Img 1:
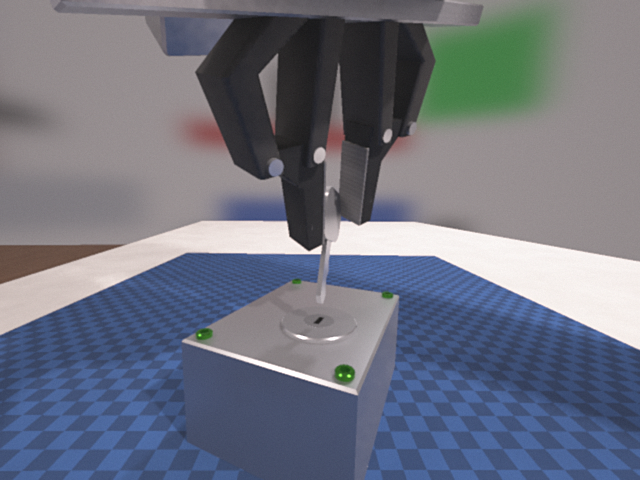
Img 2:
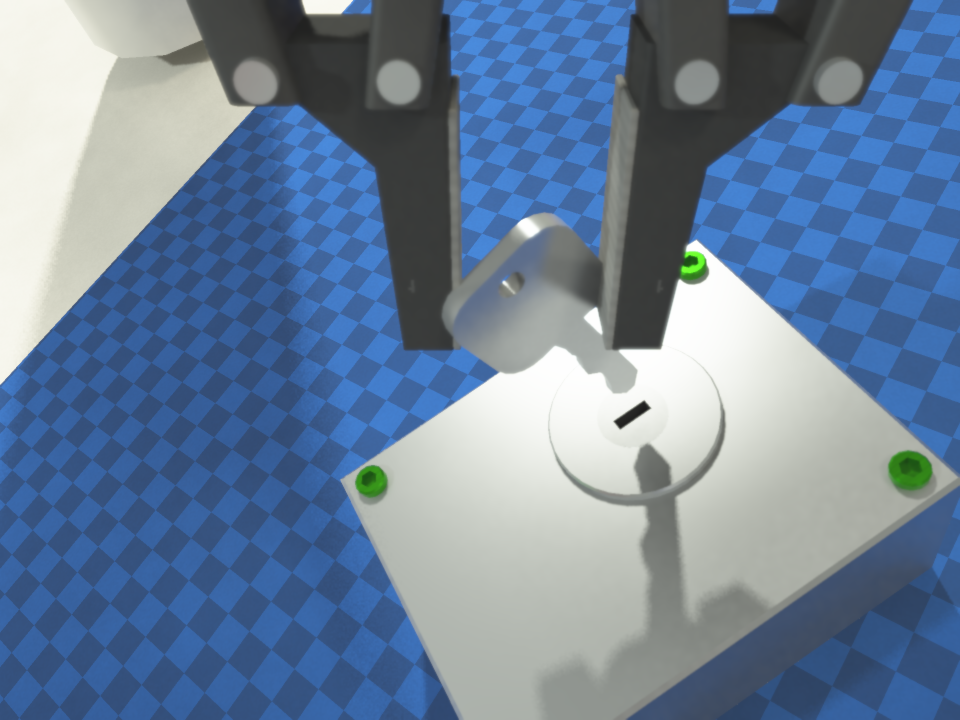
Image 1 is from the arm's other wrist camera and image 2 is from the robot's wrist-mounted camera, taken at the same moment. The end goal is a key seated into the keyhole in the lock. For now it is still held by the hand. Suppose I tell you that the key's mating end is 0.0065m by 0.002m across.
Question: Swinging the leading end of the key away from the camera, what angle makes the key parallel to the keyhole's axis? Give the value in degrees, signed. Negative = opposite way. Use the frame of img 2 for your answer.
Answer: -5
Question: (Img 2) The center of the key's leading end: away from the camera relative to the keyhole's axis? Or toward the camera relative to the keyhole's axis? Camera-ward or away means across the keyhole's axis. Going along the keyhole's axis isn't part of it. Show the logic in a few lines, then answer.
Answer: Img 2: leading end at (627, 385), keyhole at (632, 414)
Img 1: leading end at (320, 302), keyhole at (318, 320)
Let g be the gap along the axis, d the offset away from img 2's camera, and s the offset to the right in img 2
s ≈ 0.8 mm
In img 2 it looks 4.9 mm out along the axis: 0.49 g + 0.87 d - 0.01 s = 4.9
In img 1 it looks 6.8 mm out along the axis: 0.91 g - 0.27 d - 0.31 s = 6.8
Solving: g = 8.1 mm, d = 1.1 mm
So: Away
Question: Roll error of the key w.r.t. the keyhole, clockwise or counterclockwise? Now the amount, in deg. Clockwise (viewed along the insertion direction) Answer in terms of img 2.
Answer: Counterclockwise, 2°
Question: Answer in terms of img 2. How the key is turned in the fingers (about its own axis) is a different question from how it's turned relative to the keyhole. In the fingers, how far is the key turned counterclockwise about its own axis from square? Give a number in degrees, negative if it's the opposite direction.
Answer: 35
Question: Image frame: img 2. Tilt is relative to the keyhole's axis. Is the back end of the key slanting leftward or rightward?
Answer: It slants leftward.
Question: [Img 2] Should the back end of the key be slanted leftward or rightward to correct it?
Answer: It should be slanted rightward.
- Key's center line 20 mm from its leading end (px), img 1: (326, 253)
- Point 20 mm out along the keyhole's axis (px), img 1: (319, 273)
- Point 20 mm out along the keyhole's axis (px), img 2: (611, 355)
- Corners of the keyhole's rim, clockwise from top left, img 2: (612, 421), (644, 399), (651, 408), (620, 430)
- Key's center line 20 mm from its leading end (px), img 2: (577, 341)
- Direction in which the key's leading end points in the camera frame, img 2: [0.51, 0.35, 0.78]
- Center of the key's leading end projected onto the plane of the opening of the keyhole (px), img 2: (635, 408)
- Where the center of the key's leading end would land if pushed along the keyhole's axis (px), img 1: (319, 322)
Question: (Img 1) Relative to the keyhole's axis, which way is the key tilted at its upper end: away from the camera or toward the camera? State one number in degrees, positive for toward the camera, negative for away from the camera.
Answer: -14
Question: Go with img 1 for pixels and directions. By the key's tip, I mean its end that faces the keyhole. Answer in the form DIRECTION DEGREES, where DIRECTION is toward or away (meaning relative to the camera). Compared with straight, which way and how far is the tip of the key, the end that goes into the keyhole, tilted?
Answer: toward 14
